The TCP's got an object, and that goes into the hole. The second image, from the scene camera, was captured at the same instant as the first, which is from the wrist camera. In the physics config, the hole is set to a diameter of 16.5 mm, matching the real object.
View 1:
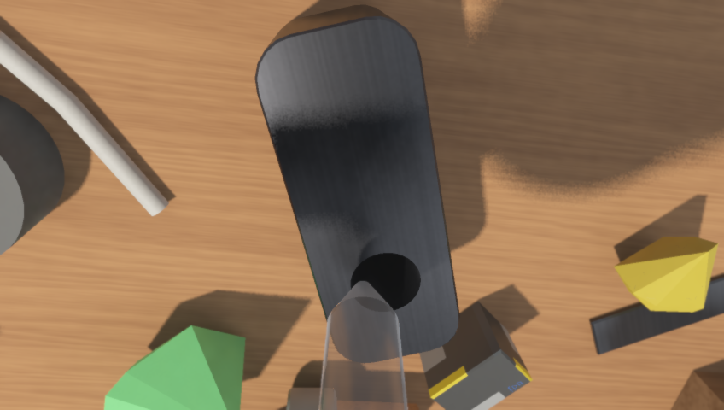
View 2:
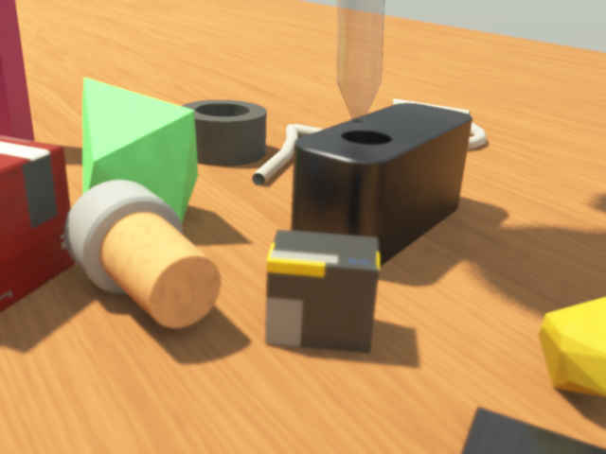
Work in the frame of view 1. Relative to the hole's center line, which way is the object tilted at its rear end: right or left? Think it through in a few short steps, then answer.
Leading end at (362, 287)
30 mm back along its center line: (363, 393)
If it were straight, that would be at (375, 391)
The difference has a component of 12.9 px left
At about 5.95 px/mm, that's 12.9 / 5.95 = 2.2 mm
Its rear end leans asin(2.2 / 30) = 4° that way, so its leading end points right
Final answer: left
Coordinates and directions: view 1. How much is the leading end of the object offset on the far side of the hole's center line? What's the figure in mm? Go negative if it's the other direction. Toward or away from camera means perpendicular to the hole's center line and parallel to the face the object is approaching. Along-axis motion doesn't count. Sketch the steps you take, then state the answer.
View 1: leading end at (362, 287), hole at (385, 283)
View 2: leading end at (358, 121), hole at (366, 137)
Let g be the gap along the axis, d the offset away from view 1's camera, and s the offset to the right in view 1
s ≈ -5.3 mm
In view 1 it looks 0.0 mm out along the axis: 0.58 g + 0.82 d + 0.03 s = 0.0
In view 2 it looks 5.0 mm out along the axis: 0.96 g - 0.23 d - 0.15 s = 5.0
Solving: g = 3.8 mm, d = -2.5 mm
Final answer: -2.5
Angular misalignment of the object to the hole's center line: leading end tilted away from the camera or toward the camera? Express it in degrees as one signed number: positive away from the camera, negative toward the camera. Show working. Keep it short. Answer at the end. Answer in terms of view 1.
Leading end at (362, 287)
30 mm back along its center line: (363, 393)
If it were straight, that would be at (375, 391)
The difference has a component of 0.6 px away from the camera
At about 4.38 px/mm, that's 0.6 / 4.38 = 0.1 mm
Its rear end leans asin(0.1 / 30) = 0° that way
Final answer: 0
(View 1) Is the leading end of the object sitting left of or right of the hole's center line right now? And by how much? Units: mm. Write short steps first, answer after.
Leading end at (362, 287), hole at (385, 283)
Gap along the axis ≈ 3.8 mm
Pushed straight in, it lands at (361, 278)
Its miss has a component of 22.9 px left
Scale that way ≈ 4.32 px/mm
Offset = 22.9 / 4.32 = 5.3 mm
Final answer: 5.3 mm left
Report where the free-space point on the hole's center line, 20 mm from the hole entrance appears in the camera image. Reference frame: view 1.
(397, 341)
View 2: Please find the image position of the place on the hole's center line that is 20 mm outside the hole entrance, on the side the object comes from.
(372, 74)
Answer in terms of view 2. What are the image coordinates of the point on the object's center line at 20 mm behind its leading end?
(359, 58)
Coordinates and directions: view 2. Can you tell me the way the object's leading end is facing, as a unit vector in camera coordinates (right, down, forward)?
[0.01, 0.93, 0.38]
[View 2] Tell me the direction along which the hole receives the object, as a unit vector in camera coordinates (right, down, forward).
[-0.05, 0.91, 0.42]
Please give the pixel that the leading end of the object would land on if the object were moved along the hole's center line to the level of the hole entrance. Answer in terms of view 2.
(357, 132)
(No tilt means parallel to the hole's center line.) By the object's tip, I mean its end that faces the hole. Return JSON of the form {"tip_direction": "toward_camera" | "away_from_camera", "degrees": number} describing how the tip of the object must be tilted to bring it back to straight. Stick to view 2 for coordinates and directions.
{"tip_direction": "away_from_camera", "degrees": 2}
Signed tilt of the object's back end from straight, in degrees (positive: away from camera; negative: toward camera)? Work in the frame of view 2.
+2°
